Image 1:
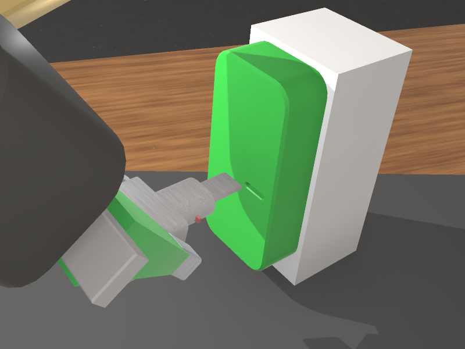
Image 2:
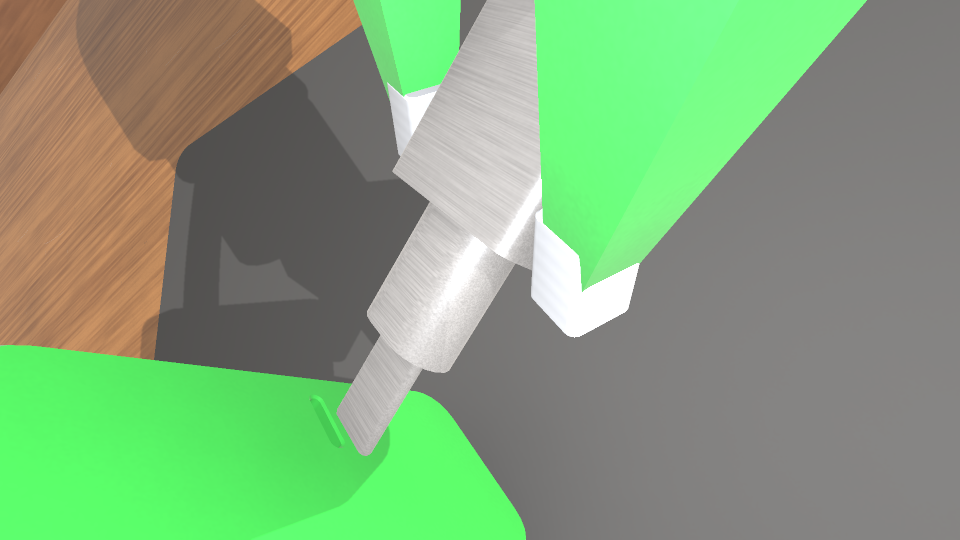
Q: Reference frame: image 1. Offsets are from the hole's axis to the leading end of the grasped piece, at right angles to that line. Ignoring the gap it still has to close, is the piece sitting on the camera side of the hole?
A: No
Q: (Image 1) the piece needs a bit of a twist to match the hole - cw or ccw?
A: ccw
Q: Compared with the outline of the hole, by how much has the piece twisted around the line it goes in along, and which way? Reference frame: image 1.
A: Clockwise, 6°.
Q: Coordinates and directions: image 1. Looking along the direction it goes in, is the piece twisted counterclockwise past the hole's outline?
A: No.
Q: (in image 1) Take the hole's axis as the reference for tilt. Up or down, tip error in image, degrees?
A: Up 2°
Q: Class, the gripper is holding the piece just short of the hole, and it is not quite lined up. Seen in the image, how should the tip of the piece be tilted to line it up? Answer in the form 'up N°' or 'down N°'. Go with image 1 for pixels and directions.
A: down 2°
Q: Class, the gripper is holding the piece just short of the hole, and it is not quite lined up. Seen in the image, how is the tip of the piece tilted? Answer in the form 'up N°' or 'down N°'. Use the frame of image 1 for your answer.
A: up 2°
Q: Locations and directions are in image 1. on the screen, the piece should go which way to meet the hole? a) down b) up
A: a
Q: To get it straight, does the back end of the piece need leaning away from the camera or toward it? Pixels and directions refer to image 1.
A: Away from the camera
